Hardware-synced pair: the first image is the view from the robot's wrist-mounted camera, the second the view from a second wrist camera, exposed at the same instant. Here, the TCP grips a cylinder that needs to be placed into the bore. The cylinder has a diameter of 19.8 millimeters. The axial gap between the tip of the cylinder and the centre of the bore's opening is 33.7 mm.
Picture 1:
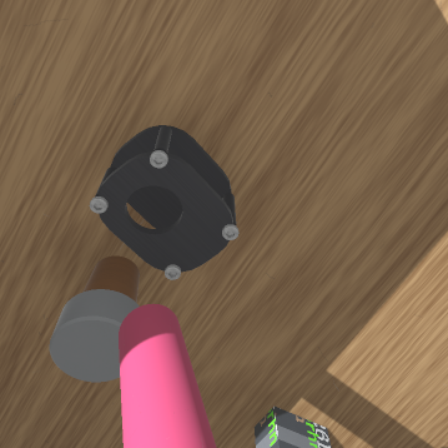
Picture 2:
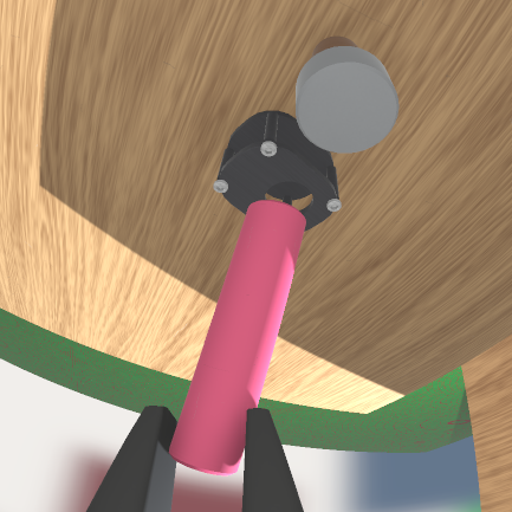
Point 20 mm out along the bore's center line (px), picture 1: (147, 243)

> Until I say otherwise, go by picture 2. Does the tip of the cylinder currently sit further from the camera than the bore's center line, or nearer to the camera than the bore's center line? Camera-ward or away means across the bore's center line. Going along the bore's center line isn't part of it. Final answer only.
Nearer

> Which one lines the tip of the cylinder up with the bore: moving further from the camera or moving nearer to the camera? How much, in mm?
Further, 25 mm
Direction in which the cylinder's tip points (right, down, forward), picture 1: [-0.29, -0.10, 0.95]
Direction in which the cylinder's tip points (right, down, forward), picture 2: [0.27, -0.80, 0.53]
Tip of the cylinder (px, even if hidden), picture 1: (149, 331)

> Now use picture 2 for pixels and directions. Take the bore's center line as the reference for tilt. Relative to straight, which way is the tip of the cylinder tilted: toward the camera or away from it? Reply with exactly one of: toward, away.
toward

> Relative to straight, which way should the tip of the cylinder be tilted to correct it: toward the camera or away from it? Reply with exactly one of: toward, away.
away
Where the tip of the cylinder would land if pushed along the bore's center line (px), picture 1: (160, 264)
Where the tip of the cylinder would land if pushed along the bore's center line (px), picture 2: (282, 153)
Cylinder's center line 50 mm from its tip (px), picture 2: (234, 360)

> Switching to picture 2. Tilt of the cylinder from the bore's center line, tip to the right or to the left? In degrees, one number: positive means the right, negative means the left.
10

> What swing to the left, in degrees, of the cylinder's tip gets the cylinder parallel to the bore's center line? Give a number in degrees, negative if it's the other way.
10
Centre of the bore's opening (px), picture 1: (154, 210)
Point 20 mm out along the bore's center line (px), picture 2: (287, 233)
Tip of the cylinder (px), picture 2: (277, 213)
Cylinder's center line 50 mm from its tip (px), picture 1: (167, 438)
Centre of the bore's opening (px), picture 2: (288, 200)

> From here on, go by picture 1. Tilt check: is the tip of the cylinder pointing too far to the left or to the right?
left

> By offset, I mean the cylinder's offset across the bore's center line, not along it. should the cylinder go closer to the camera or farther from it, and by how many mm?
closer to the camera, 24 mm

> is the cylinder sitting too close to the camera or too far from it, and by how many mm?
too far from the camera, 24 mm
